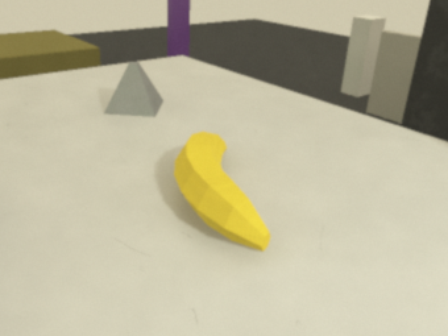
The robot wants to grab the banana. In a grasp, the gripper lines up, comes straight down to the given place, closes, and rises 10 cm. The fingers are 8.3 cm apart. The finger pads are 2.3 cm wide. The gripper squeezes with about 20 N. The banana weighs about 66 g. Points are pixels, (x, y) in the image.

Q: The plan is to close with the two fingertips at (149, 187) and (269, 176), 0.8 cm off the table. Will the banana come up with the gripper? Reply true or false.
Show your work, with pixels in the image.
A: Way in: clear.
The fingers overlap it by 2.0 cm from their tips.
Width at the pads: 3.3 cm
Once gripped, the pads press on it about 5° from head-on.
Weight: about 66 g
Center of mass: (208, 175), 0.6 cm horizontally from the middle of where it's gripped
The pads can hold that.
Answer: true
